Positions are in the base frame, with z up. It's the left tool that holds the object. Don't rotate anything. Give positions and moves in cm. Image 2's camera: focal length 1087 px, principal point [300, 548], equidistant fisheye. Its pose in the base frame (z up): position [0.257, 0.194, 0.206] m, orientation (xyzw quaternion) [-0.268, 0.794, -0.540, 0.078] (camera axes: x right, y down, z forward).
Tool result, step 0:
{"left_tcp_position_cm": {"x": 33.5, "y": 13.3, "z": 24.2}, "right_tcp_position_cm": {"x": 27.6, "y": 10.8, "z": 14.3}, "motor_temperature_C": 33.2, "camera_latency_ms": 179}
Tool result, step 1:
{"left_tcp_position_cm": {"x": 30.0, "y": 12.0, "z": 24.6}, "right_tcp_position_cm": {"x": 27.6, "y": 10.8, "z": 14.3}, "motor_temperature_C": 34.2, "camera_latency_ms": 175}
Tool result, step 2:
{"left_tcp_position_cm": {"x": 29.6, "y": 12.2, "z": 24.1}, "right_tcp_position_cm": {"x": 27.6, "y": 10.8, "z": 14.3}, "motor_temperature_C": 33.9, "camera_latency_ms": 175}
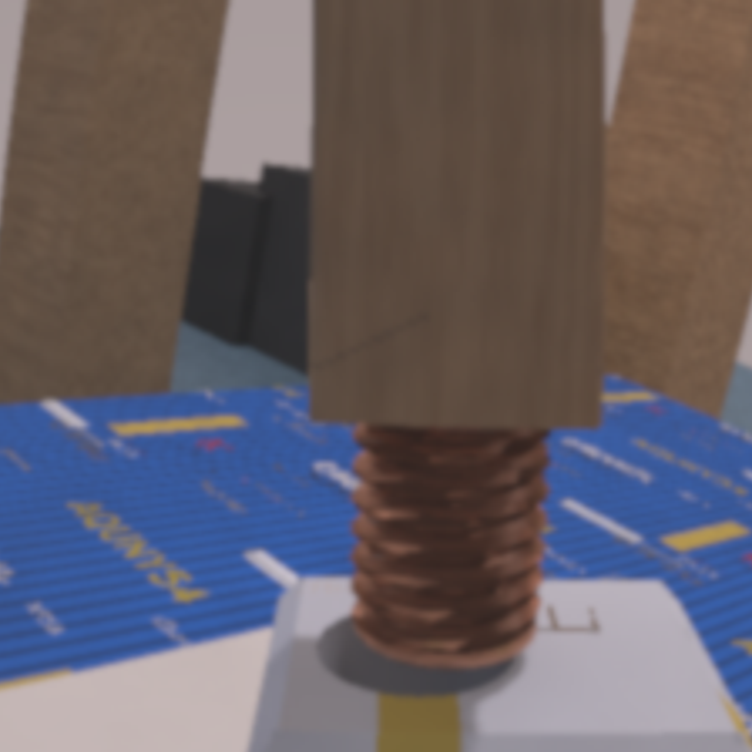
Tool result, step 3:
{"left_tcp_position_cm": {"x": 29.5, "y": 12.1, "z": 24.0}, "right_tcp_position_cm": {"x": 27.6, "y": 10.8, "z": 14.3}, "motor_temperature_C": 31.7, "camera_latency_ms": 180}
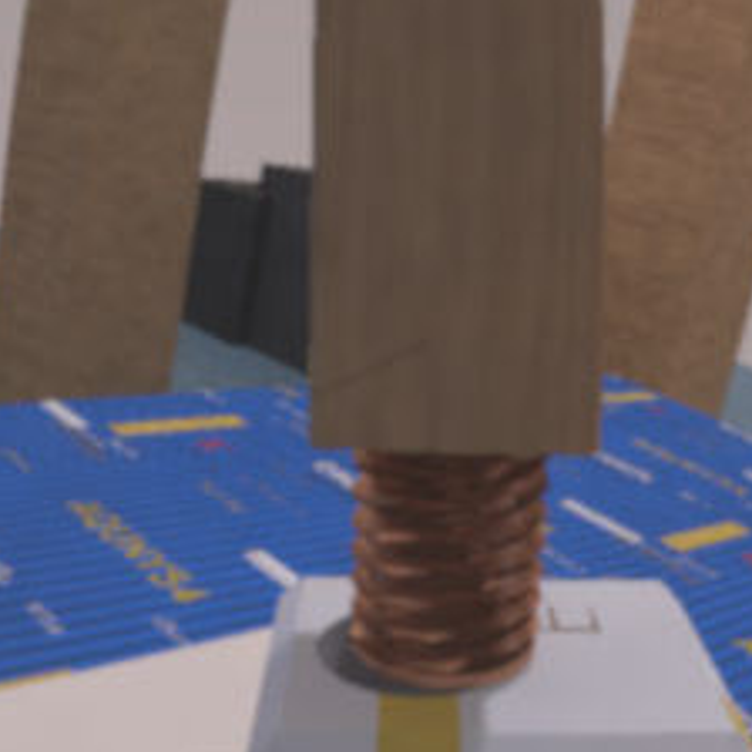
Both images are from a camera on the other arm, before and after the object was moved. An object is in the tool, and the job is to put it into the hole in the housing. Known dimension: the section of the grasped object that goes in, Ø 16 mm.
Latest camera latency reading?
180 ms
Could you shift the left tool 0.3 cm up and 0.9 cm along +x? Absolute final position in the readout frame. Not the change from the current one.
{"x": 30.4, "y": 12.1, "z": 24.3}
